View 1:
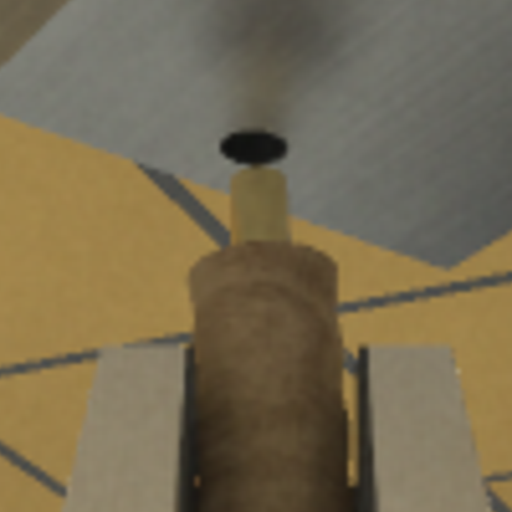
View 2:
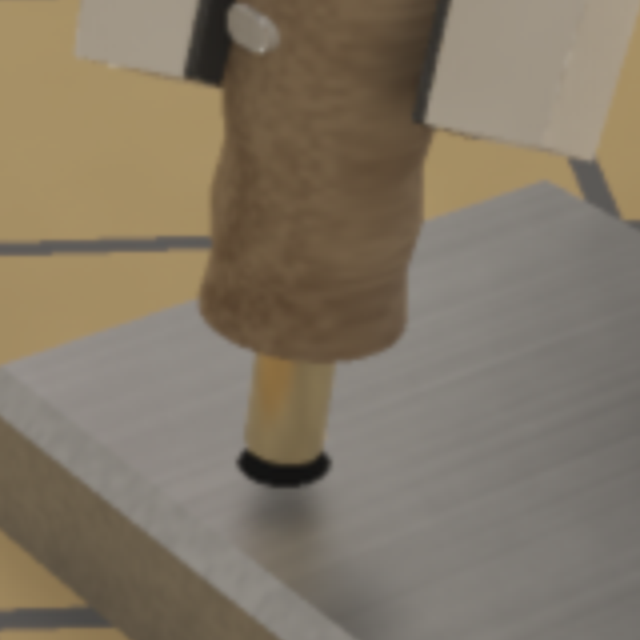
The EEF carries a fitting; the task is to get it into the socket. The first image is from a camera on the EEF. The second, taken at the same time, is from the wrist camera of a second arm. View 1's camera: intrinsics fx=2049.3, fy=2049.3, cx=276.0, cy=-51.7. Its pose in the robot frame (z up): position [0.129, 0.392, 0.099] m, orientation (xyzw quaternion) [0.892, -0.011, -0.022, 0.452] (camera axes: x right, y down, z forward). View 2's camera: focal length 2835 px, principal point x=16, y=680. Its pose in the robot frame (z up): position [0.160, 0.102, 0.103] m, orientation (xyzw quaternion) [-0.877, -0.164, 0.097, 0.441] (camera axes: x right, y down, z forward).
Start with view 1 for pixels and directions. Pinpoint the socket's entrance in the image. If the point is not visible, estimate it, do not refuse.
x=253, y=148
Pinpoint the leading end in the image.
x=257, y=181
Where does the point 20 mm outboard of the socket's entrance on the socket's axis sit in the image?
x=244, y=370
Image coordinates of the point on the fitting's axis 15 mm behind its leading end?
x=266, y=344
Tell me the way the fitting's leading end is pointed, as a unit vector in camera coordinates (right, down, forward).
[-0.05, -0.79, 0.61]
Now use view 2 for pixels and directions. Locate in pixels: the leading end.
x=283, y=443
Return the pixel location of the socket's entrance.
x=284, y=463
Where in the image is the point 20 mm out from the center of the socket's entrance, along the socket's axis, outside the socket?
x=294, y=164
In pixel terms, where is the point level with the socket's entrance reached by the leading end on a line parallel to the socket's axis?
x=282, y=476
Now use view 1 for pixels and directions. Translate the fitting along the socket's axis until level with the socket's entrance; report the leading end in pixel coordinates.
x=258, y=157
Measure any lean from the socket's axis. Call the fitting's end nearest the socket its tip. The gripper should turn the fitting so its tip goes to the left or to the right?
So the tip goes to the right.
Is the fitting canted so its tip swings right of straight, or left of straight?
Left
